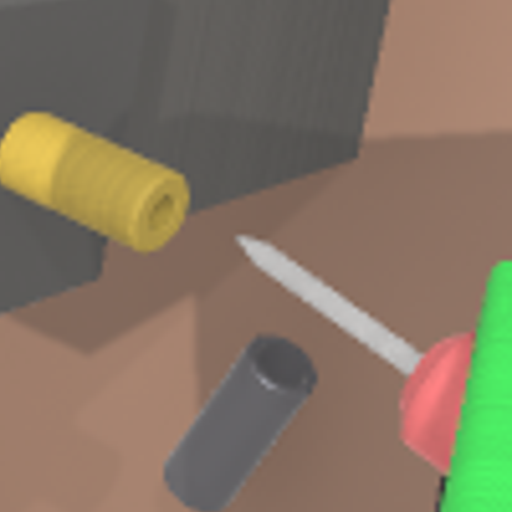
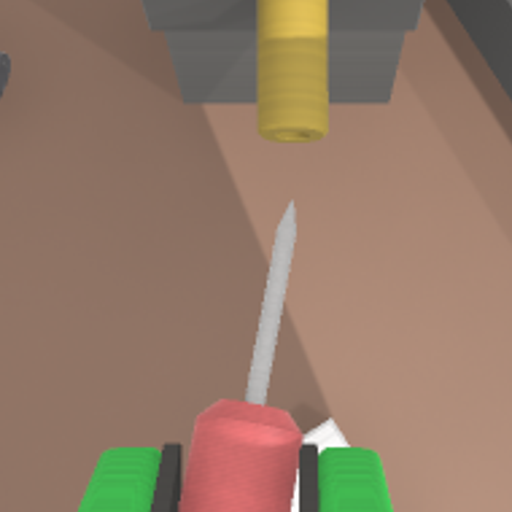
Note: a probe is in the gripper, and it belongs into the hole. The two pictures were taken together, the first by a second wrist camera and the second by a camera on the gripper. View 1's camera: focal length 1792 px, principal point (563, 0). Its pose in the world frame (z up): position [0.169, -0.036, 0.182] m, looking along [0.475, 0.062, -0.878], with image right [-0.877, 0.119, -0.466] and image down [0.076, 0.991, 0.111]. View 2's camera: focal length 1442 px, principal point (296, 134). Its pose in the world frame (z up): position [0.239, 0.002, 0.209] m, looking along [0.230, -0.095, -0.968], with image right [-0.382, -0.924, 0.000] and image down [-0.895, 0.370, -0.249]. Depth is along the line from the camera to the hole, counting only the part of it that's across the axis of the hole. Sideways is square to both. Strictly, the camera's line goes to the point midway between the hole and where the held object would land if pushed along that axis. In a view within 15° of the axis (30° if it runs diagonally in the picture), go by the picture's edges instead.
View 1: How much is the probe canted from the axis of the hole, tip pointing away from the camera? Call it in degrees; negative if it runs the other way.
-4
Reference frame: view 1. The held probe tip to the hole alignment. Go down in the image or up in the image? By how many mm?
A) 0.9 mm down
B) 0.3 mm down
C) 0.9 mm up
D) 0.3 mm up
A
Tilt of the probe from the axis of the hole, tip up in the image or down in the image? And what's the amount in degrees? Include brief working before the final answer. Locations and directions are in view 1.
Tip at (237, 236)
20 mm back along its center line: (417, 366)
If it were straight, that would be at (432, 327)
The difference has a component of 42.4 px down in the image
At about 12.74 px/mm, that's 42.4 / 12.74 = 3.3 mm
Its tail end leans asin(3.3 / 20) = 9° that way, so its tip points up in the image
=> Up, 9 degrees
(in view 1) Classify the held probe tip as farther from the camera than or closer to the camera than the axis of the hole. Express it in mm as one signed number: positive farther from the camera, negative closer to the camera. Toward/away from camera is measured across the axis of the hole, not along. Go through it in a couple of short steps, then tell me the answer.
View 1: tip at (237, 236), hole at (162, 213)
View 2: tip at (292, 201), hole at (292, 135)
Let g be the gap along the axis, d the offset away from view 1's camera, and s the offset downward in view 1
s ≈ -0.9 mm
In view 1 it looks 6.4 mm out along the axis: 0.83 g + 0.55 d = 6.4
In view 2 it looks 0.0 mm across the axis (right is positive): -0.46 d - 0.89 s = 0.0
Solving: g = 6.6 mm, d = 1.7 mm
=> 1.7
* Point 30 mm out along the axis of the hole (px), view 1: (455, 351)
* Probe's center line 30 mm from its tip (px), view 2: (236, 497)
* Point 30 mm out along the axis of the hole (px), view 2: (292, 433)
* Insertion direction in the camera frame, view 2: [0.00, -0.97, 0.25]
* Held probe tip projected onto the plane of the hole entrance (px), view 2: (292, 140)
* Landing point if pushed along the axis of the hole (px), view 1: (178, 209)
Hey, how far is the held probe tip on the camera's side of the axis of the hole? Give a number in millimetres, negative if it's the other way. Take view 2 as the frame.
-2.1
